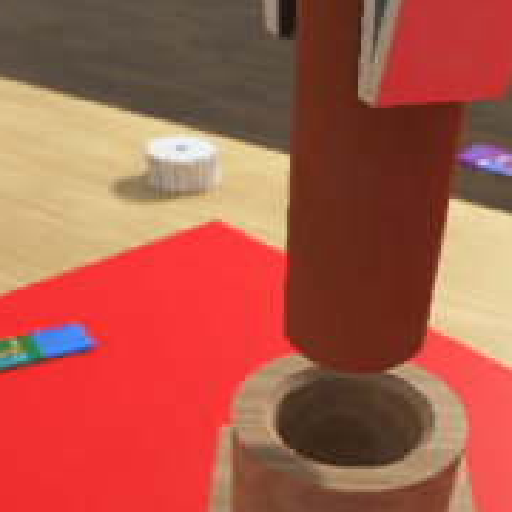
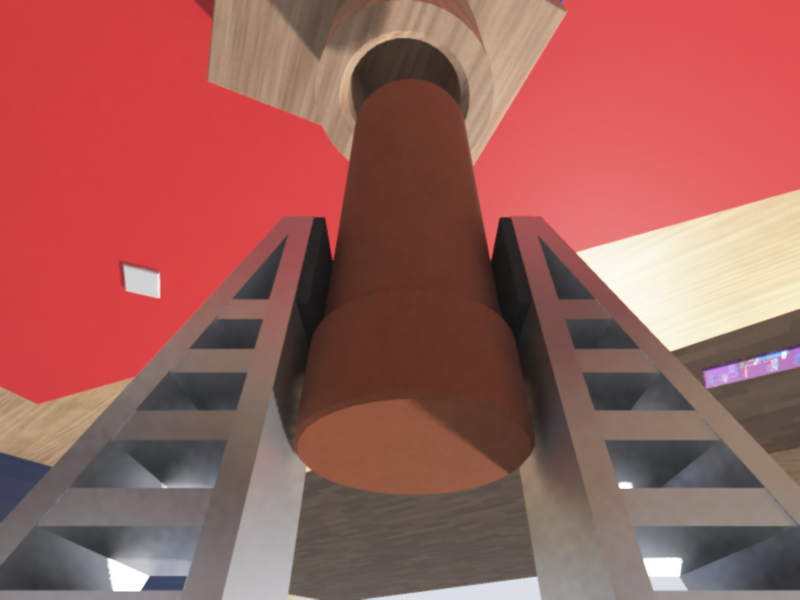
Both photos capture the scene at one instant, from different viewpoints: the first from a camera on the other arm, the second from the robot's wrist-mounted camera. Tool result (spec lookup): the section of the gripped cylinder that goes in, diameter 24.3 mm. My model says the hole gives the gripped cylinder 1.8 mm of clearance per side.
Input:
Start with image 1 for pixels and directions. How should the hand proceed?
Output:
It's lined up and straight, so push it straight in.
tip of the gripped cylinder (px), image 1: [353, 341]
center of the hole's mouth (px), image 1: [349, 412]
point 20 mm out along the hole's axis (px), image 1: [360, 314]
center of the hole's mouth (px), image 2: [404, 103]
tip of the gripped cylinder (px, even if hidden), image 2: [410, 131]
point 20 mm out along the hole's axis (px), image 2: [404, 145]
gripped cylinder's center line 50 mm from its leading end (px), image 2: [412, 298]
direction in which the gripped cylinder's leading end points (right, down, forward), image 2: [0.00, -0.74, 0.67]
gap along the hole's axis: 14.3 mm
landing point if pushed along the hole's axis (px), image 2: [409, 102]
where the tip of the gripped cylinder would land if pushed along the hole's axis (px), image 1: [345, 408]
